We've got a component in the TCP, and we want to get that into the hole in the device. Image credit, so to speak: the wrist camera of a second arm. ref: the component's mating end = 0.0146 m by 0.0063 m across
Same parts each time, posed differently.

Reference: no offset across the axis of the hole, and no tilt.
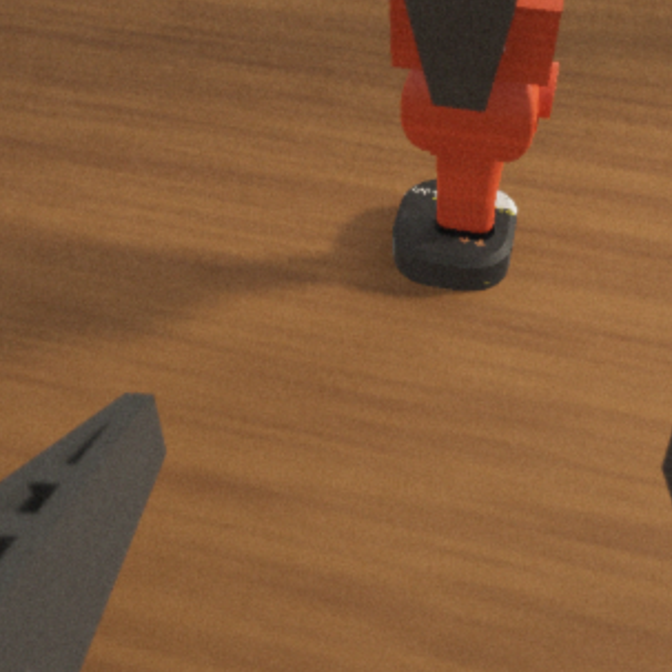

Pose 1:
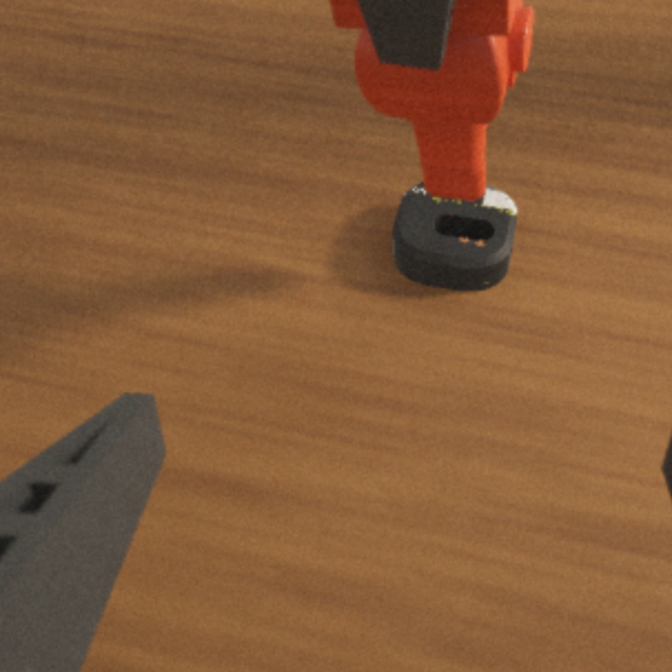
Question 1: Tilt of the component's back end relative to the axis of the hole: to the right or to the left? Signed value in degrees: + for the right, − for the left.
-6

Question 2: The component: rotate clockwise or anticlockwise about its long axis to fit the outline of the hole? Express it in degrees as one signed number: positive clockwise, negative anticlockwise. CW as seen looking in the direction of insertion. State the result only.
-2
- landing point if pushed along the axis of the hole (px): (452, 234)
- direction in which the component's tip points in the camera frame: [0.09, 0.57, 0.81]
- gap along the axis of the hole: 15.6 mm
